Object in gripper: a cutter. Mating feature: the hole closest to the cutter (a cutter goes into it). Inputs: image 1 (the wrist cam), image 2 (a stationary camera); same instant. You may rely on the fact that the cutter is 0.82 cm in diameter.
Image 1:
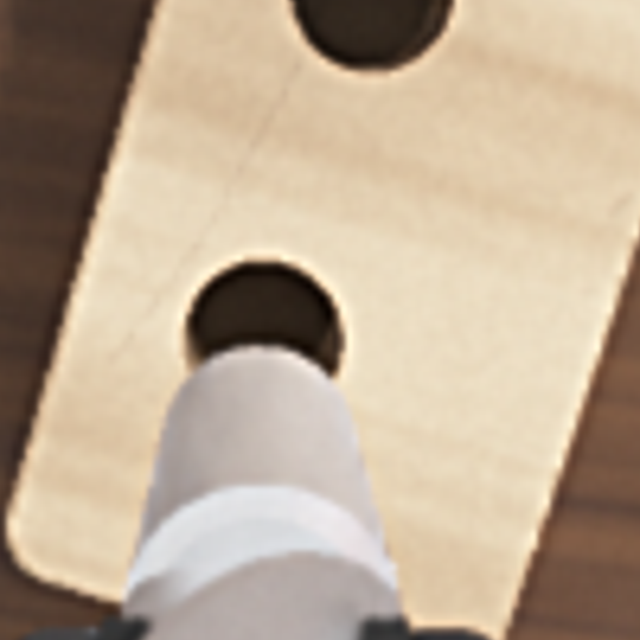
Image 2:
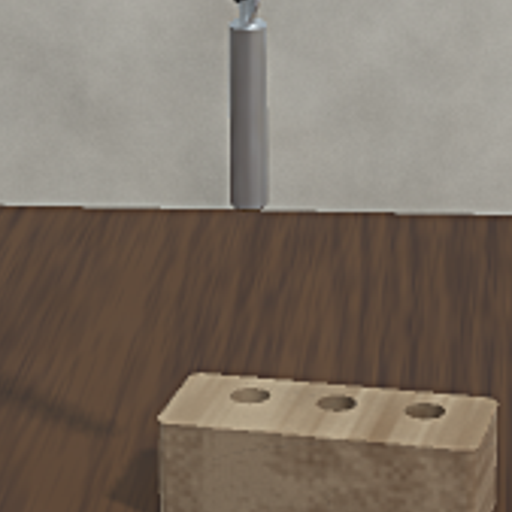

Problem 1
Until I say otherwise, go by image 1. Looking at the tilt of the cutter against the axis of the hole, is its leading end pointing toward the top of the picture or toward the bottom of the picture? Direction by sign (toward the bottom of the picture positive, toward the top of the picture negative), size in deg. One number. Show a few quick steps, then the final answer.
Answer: Leading end at (258, 443)
30 mm back along its center line: (260, 562)
If it were straight, that would be at (259, 568)
The difference has a component of 6.0 px toward the top of the picture
At about 30.33 px/mm, that's 6.0 / 30.33 = 0.2 mm
Its back end leans asin(0.2 / 30) = 0° that way
So: 0

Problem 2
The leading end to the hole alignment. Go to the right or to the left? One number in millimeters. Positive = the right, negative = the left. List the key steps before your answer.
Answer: Leading end at (258, 443), hole at (263, 341)
Gap along the axis ≈ 44.8 mm
Pushed straight in, it lands at (257, 335)
Its miss has a component of 6.2 px to the left
Scale that way ≈ 17.7 px/mm
Offset = 6.2 / 17.7 = 0.4 mm
So: 0.4

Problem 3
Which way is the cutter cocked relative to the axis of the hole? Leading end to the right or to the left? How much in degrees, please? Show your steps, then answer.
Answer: Leading end at (258, 443)
30 mm back along its center line: (260, 562)
If it were straight, that would be at (259, 568)
The difference has a component of 1.0 px to the right
At about 30.68 px/mm, that's 1.0 / 30.68 = 0.0 mm
Its back end leans asin(0.0 / 30) = 0° that way
So: 0 degrees

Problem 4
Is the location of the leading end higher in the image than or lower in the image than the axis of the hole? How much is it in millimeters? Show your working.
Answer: Leading end at (258, 443), hole at (263, 341)
Gap along the axis ≈ 44.8 mm
Pushed straight in, it lands at (257, 335)
Its miss has a component of 6.0 px toward the top of the picture
Scale that way ≈ 17.84 px/mm
Offset = 6.0 / 17.84 = 0.3 mm
So: Higher, 0.3 mm

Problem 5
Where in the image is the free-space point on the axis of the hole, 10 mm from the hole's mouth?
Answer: (263, 360)

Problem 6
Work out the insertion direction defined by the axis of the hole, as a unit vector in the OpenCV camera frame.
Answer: [0.00, -0.26, 0.97]

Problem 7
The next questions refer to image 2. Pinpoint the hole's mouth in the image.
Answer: (250, 395)

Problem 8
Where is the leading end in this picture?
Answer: (248, 207)

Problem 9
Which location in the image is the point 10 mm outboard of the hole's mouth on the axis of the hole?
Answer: (249, 354)

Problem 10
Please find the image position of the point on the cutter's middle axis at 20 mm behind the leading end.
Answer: (248, 119)

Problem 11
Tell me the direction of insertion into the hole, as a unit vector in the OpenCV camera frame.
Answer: [-0.01, 0.94, 0.35]

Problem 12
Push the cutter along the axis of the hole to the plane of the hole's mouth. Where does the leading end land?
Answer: (251, 395)

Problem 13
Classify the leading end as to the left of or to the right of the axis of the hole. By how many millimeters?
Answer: Right, 0.3 mm
